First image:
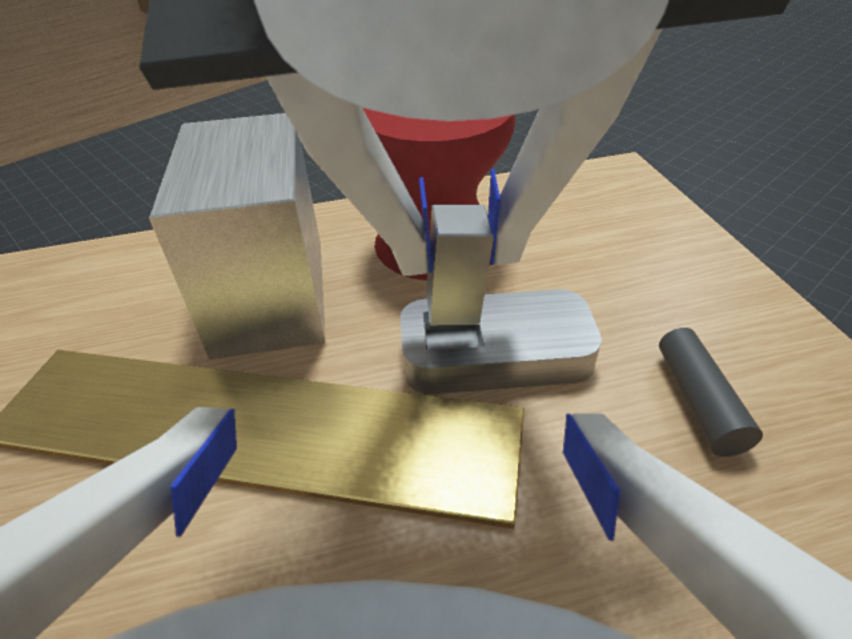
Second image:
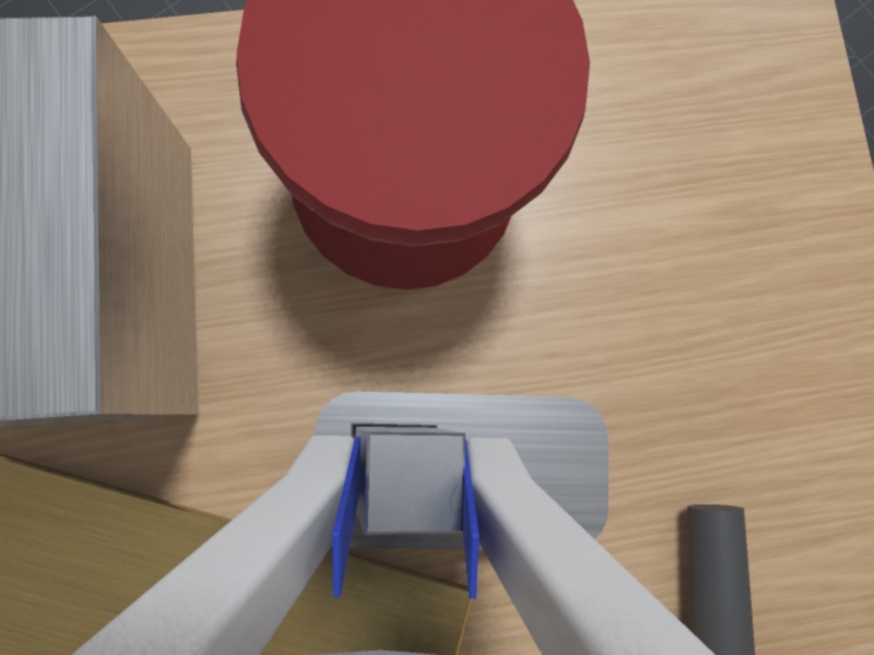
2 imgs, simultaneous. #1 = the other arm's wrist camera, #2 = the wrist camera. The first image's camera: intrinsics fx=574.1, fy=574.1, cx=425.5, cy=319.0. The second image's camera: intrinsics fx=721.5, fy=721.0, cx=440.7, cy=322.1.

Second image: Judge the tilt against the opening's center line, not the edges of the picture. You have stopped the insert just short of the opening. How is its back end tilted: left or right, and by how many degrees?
Right, 5°
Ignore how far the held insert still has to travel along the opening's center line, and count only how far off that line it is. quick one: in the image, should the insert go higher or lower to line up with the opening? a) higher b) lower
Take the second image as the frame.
b
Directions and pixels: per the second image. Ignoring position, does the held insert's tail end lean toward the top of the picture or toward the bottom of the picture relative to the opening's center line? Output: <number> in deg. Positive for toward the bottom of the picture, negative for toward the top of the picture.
1
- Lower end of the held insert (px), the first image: (452, 309)
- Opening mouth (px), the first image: (452, 328)
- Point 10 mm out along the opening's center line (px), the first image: (452, 308)
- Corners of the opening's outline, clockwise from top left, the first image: (423, 312), (475, 308), (483, 345), (427, 349)
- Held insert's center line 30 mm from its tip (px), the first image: (459, 239)
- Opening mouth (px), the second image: (393, 467)
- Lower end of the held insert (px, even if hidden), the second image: (393, 466)
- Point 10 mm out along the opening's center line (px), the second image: (393, 470)
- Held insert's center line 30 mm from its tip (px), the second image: (410, 478)
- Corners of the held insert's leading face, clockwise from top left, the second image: (358, 429), (430, 429), (428, 503), (356, 503)
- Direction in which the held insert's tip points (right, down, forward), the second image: [-0.17, 0.12, 0.98]
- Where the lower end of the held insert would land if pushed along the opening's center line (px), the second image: (393, 463)
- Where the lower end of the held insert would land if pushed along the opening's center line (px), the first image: (452, 326)
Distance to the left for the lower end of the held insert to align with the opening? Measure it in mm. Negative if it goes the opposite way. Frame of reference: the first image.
-0.1
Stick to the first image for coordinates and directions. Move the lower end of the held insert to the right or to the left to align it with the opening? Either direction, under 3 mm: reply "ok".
ok
